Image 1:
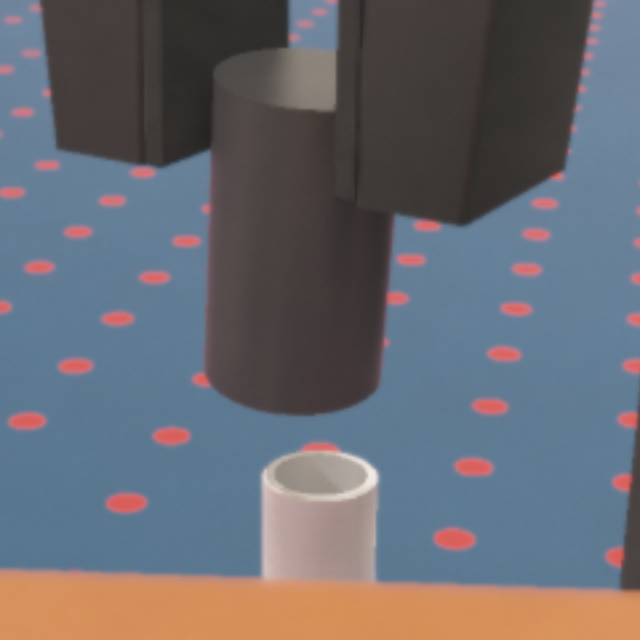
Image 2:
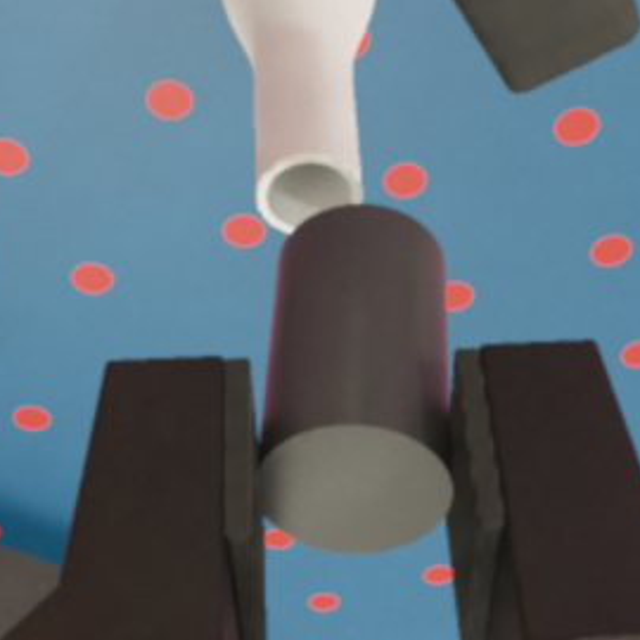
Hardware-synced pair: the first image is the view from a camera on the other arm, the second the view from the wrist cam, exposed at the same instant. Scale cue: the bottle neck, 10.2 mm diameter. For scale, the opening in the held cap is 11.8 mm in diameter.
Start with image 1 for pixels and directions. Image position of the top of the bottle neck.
[320, 474]
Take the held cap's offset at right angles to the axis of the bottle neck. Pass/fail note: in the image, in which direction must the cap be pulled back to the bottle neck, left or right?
Right
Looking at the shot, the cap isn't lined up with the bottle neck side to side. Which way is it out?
Left
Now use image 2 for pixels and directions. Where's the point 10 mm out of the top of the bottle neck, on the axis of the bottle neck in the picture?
[312, 269]
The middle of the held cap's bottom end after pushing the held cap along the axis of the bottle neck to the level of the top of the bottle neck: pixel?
[357, 215]
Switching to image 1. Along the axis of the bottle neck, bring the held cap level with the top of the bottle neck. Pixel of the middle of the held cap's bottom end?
[291, 451]
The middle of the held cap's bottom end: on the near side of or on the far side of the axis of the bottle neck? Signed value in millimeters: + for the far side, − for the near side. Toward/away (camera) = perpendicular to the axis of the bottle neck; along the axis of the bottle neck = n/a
4.5
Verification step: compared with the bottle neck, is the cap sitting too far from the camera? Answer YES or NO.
YES
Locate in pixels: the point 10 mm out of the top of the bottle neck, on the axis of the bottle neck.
[322, 369]
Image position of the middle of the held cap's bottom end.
[292, 373]
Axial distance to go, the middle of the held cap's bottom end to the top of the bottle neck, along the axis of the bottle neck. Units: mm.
7.7 mm
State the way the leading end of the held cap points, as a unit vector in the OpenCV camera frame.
[-0.06, 0.89, 0.46]
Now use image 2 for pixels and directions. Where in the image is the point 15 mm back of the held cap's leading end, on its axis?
[357, 382]
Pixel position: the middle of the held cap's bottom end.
[361, 269]
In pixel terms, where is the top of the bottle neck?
[309, 197]
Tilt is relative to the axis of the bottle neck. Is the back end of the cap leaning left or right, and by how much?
Left, 5°
